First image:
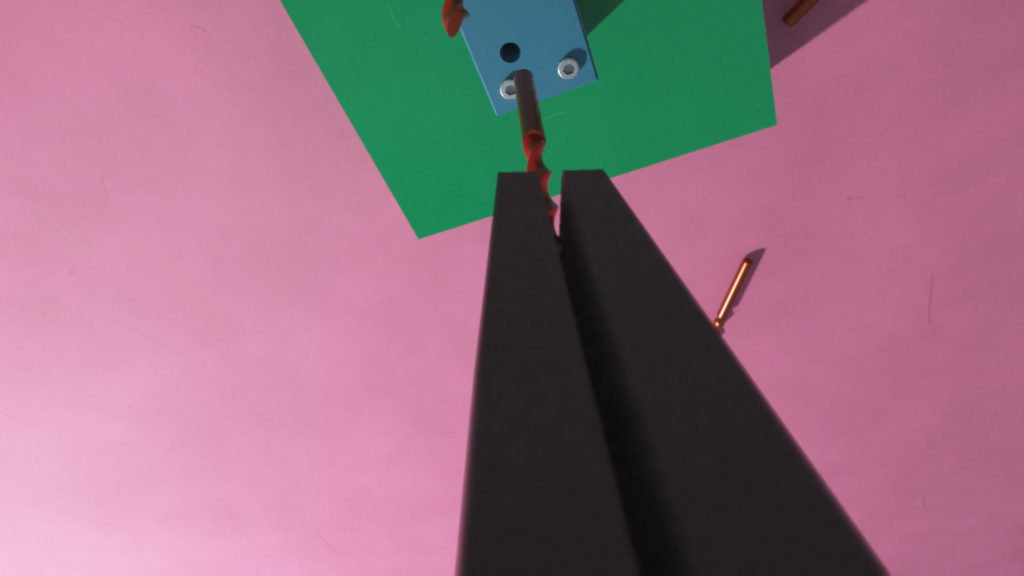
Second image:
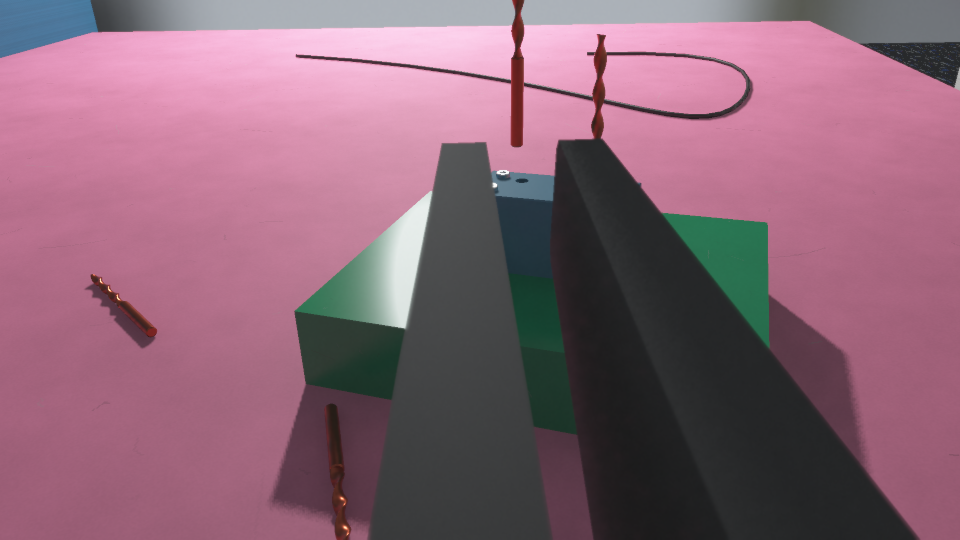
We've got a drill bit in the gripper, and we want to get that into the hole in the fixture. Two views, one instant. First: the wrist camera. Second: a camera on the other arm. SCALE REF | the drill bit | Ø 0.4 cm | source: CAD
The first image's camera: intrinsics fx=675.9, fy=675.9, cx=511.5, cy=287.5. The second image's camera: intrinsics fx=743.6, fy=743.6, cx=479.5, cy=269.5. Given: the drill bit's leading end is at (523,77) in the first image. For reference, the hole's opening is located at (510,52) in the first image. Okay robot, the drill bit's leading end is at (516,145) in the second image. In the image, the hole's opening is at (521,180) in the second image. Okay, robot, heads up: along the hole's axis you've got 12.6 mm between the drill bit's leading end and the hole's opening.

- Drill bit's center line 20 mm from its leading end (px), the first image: (530,120)
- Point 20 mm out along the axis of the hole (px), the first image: (511,93)
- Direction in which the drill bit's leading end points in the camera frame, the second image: [0.02, 0.88, 0.48]

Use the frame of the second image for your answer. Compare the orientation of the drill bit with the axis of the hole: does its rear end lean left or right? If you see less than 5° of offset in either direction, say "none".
none
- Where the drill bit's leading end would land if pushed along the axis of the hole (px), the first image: (521,53)
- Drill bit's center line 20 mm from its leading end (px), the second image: (517,84)
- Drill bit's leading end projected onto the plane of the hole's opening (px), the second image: (517,182)

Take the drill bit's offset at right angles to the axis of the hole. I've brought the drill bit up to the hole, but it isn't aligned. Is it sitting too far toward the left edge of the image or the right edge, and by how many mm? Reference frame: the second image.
The left edge, 1.6 mm

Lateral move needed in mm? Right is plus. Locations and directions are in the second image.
1.6 mm

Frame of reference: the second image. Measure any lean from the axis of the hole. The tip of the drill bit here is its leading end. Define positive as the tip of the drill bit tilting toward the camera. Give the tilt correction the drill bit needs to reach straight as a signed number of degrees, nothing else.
2.8

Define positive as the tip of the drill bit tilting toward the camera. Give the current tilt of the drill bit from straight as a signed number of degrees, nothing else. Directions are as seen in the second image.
-2.8

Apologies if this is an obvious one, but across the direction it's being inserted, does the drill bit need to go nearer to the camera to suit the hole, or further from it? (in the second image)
further

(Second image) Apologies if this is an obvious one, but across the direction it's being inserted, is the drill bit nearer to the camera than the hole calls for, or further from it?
nearer
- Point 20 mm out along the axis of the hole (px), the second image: (521,121)

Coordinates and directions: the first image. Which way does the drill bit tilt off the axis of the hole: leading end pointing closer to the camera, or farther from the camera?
Farther

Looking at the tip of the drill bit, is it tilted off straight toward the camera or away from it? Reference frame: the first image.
Away
